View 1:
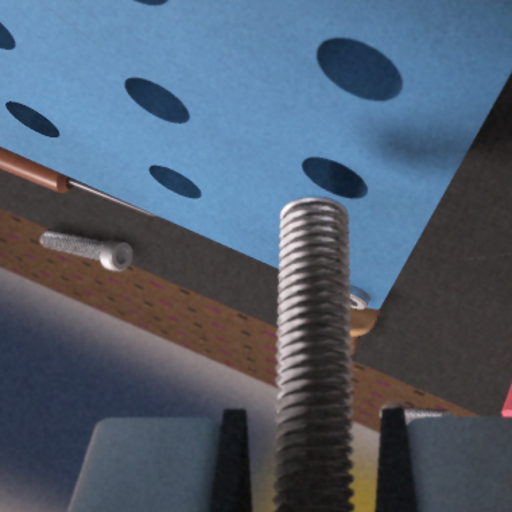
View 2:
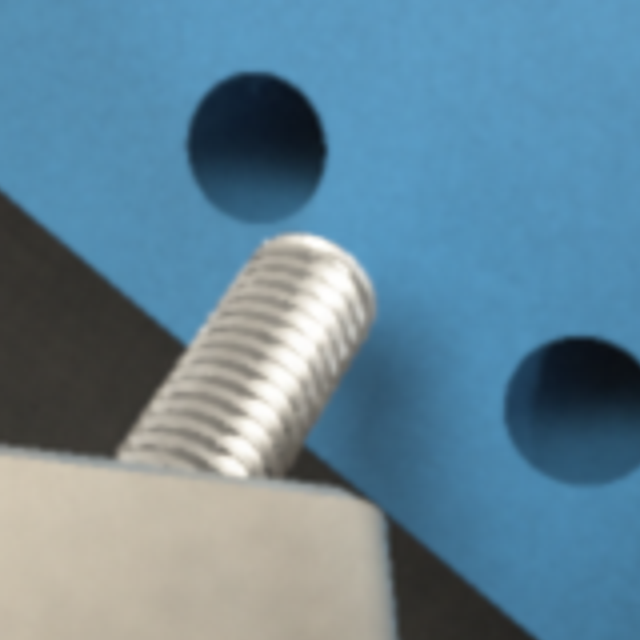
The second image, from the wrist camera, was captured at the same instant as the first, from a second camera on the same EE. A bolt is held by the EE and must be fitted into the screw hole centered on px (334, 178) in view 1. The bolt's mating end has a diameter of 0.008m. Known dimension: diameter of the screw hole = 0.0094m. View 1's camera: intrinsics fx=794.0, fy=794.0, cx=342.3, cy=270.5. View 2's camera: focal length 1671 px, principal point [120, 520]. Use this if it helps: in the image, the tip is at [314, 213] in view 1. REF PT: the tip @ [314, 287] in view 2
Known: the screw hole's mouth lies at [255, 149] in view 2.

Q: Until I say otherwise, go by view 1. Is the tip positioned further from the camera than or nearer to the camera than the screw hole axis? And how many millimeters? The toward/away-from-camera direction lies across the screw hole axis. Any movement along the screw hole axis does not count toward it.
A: Nearer, 10 mm
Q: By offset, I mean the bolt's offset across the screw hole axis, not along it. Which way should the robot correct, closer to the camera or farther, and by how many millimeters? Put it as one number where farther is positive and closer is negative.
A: +10 mm
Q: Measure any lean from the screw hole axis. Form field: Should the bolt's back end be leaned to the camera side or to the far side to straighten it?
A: The back end should be leaned 14° to the far side.
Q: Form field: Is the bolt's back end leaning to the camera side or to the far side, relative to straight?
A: The back end leans 14° to the camera side.
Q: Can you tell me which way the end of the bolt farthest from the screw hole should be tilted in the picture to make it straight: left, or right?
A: Left
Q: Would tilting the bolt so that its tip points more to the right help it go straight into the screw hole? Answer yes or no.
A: yes
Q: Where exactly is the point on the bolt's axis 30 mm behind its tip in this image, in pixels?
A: [313, 474]
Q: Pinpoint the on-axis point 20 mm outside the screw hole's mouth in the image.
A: [270, 313]
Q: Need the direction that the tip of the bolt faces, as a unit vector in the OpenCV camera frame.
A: [-0.02, -0.87, 0.49]
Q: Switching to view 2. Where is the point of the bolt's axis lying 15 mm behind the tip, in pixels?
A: [200, 466]
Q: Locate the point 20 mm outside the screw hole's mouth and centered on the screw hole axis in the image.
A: [106, 207]
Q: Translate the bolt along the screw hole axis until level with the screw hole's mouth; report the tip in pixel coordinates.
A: [370, 253]
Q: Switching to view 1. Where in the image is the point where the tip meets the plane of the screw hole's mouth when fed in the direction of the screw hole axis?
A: [346, 146]
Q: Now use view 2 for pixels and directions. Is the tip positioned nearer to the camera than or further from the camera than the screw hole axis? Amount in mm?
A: Nearer, 4 mm
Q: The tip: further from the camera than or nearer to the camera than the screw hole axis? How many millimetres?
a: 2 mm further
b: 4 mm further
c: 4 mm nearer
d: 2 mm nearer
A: c
